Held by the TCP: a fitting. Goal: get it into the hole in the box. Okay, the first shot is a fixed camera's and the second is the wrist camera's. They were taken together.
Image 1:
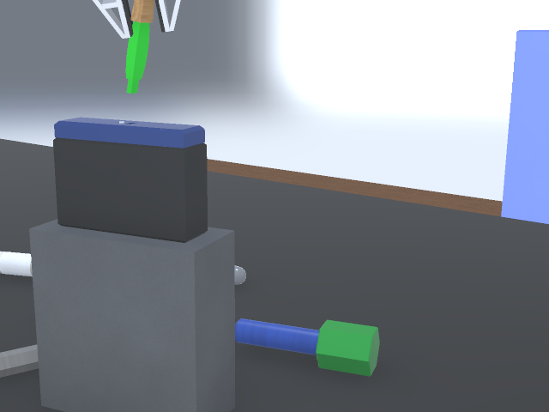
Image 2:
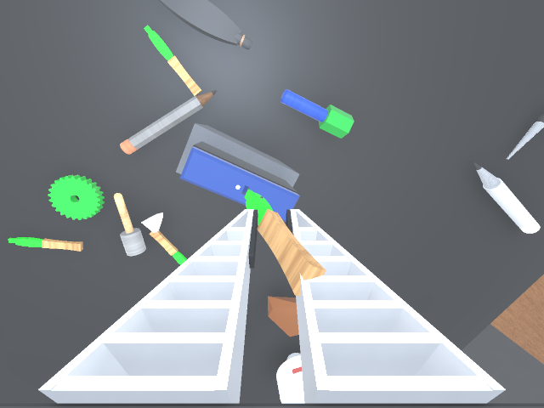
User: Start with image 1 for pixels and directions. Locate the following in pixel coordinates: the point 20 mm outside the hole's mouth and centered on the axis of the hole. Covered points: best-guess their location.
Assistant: [128, 68]

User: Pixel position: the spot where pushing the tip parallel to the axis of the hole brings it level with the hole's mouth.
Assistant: [132, 122]

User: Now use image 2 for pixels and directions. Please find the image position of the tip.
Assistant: [248, 193]

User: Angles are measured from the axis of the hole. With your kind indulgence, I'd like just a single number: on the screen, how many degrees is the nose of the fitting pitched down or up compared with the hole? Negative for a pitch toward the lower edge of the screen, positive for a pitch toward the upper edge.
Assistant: +6°

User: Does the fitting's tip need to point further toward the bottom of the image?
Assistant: Yes

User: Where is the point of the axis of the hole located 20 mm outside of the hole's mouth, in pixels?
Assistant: [248, 202]

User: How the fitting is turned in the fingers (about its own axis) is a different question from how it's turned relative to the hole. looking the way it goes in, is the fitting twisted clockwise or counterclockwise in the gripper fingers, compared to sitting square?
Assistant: clockwise

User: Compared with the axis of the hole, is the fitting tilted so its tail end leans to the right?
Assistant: yes

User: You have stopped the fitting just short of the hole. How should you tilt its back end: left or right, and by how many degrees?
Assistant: Left, 10°

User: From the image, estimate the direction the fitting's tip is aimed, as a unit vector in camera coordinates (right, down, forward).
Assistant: [-0.33, -0.39, 0.86]

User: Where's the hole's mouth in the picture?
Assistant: [245, 190]

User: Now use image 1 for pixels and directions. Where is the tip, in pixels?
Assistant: [131, 92]

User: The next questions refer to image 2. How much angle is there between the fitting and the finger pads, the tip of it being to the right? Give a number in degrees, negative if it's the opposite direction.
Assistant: -19

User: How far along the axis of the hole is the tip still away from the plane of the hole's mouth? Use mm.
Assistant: 11.2 mm

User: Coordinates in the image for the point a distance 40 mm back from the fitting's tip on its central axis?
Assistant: [282, 243]

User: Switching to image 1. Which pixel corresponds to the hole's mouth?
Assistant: [130, 123]

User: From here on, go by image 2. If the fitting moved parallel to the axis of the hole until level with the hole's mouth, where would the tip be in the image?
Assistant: [246, 187]

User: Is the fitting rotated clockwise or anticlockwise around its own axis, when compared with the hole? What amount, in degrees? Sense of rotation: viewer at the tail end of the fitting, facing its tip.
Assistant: Unclear from this view: probably between 4° clockwise and 25° anticlockwise. A closer look or another angle would help.

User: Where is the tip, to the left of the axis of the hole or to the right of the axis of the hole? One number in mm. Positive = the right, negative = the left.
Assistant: 0.6

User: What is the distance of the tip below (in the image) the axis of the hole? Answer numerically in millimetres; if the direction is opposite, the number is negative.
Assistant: -1.3

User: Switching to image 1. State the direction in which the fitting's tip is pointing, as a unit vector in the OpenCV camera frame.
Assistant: [-0.19, 0.93, 0.32]

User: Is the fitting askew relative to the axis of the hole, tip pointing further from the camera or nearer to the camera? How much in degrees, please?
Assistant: further, 7°

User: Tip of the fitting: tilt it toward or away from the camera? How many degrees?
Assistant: Toward, 7°
